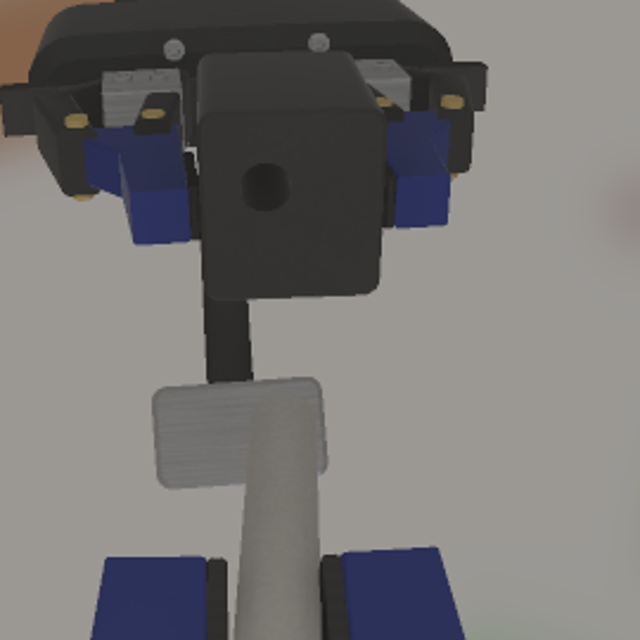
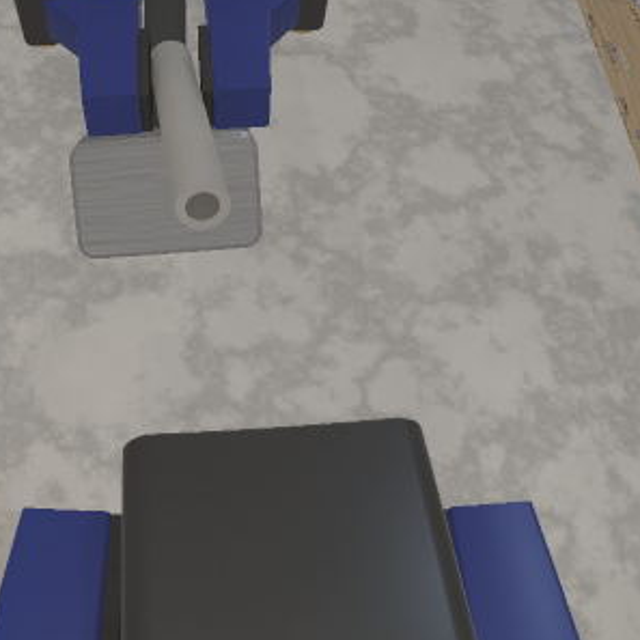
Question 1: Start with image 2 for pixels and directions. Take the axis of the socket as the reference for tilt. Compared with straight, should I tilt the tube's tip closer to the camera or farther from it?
Farther from the camera.
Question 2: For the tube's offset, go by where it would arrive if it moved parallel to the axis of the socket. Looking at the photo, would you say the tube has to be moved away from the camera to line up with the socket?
Yes
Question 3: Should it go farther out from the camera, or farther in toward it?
Farther out from the camera, 11.7 mm.
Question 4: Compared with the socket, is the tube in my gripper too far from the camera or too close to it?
It's too close to the camera.
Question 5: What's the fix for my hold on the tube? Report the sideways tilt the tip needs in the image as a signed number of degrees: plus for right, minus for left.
-4.9°
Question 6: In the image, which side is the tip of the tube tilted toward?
Right
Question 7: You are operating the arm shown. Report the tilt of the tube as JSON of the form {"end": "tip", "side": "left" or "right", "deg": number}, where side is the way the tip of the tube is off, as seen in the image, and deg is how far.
{"end": "tip", "side": "right", "deg": 4.9}
